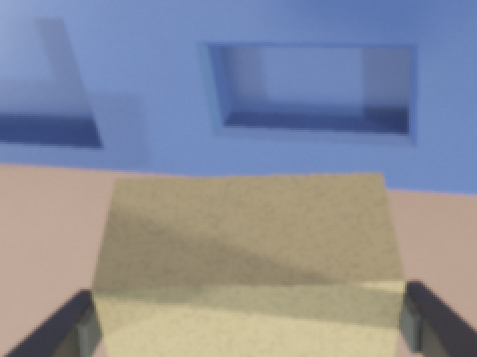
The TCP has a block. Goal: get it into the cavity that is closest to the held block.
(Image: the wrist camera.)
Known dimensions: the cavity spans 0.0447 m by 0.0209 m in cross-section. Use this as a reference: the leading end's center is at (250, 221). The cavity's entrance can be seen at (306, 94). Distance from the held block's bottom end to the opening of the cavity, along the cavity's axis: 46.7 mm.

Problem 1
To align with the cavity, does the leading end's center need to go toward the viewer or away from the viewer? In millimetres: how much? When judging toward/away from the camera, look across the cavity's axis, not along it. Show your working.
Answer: Leading end at (250, 221), cavity at (306, 94)
Gap along the axis ≈ 46.7 mm
Pushed straight in, it lands at (310, 87)
Its miss has a component of 7.9 px toward the viewer
Scale that way ≈ 3.89 px/mm
Offset = 7.9 / 3.89 = 2.0 mm
So: away, 2.0 mm
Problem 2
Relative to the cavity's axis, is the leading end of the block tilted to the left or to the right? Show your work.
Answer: Leading end at (250, 221)
20 mm back along its center line: (250, 306)
If it were straight, that would be at (214, 302)
The difference has a component of 34.5 px to the right
At about 6.47 px/mm, that's 34.5 / 6.47 = 5.3 mm
Its rear end leans asin(5.3 / 20) = 15° that way, so its leading end points to the left
So: left
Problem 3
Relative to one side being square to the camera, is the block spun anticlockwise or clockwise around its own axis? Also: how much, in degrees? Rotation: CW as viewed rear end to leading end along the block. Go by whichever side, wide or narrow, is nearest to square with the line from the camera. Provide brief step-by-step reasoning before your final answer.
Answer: Across its leading end, its midline runs from (124, 224) to (376, 218)
Square to the camera, that would run from (124, 221) to (376, 221)
So it's rolled about 2° anticlockwise
So: anticlockwise, 2°
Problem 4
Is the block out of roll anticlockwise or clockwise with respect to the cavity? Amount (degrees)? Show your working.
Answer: Across its leading end, its midline runs from (124, 224) to (376, 218)
Matched to the cavity, that would run from (127, 234) to (377, 208)
So it's rolled about 6° clockwise
So: clockwise, 6°
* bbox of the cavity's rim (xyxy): [204, 49, 408, 139]
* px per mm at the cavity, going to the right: 4.5
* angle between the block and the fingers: 27°
